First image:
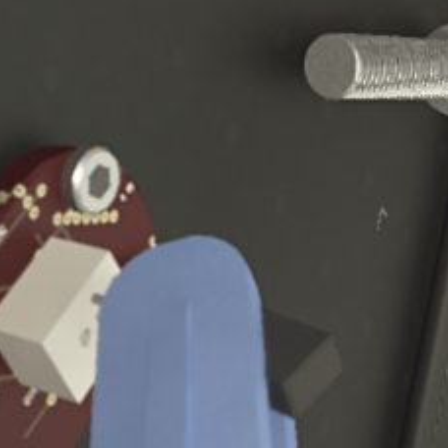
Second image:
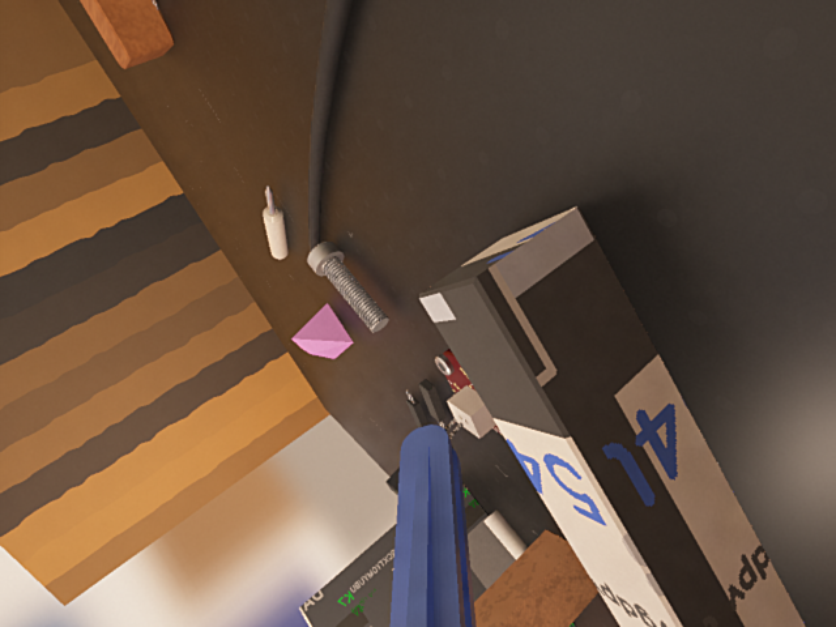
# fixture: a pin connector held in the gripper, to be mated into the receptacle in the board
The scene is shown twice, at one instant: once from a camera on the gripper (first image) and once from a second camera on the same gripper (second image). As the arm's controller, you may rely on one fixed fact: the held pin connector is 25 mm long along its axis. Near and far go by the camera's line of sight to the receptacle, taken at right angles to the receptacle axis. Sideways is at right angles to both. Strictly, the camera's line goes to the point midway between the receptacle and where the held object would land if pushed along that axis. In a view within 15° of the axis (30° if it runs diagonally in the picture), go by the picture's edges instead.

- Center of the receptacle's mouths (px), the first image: (94, 326)
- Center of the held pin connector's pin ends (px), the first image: (105, 289)
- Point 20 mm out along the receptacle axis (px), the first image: (277, 380)
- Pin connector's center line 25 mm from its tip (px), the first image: (311, 376)
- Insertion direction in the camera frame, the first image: [-0.77, -0.02, 0.64]
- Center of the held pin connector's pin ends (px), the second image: (458, 421)
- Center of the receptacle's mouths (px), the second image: (463, 419)
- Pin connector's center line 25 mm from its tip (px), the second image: (396, 490)
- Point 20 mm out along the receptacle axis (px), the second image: (405, 466)
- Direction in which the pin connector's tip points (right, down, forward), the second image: [0.68, -0.60, 0.42]
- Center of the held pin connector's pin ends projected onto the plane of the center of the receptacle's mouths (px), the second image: (459, 420)
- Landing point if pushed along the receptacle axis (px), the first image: (101, 288)

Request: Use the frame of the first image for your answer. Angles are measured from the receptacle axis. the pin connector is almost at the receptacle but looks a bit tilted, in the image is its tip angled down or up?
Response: its tip is angled up.

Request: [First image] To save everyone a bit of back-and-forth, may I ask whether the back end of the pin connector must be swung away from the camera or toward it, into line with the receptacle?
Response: Away

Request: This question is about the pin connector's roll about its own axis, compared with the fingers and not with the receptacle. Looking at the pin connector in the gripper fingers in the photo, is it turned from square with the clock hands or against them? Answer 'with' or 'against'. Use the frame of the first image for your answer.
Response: with

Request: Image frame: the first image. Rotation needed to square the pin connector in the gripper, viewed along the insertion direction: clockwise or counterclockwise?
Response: Counterclockwise

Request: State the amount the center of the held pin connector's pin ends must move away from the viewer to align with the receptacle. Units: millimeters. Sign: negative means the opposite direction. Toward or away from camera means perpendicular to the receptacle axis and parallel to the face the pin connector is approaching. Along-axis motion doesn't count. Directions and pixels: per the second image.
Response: -3.4
